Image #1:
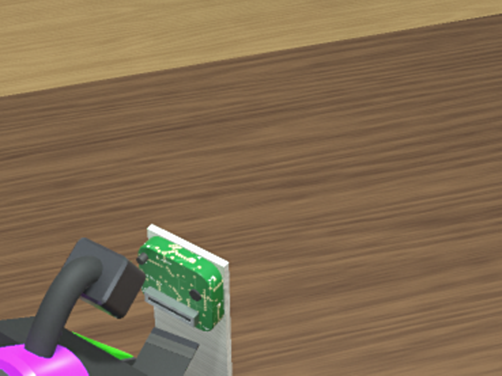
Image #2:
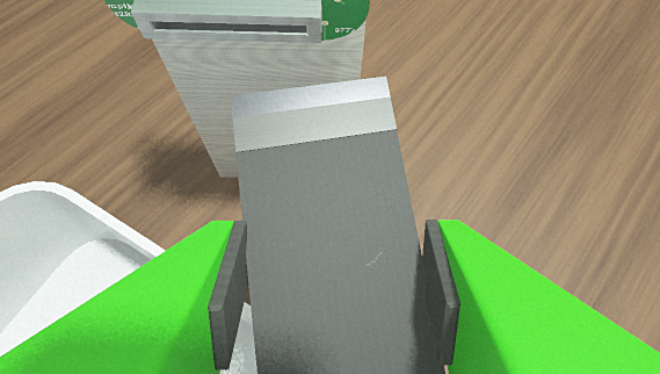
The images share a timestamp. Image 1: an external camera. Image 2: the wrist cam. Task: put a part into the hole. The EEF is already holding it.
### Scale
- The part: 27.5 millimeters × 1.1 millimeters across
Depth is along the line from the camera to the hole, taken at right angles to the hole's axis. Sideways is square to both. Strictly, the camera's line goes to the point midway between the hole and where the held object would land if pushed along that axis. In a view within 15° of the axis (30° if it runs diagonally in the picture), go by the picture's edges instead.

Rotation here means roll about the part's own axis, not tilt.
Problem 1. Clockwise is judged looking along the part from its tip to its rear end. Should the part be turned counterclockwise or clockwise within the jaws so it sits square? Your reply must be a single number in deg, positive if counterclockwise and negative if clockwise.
-3
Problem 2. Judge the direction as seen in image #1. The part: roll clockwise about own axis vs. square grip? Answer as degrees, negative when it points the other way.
3
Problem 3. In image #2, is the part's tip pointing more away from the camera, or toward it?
away
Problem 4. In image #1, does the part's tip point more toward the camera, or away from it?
away
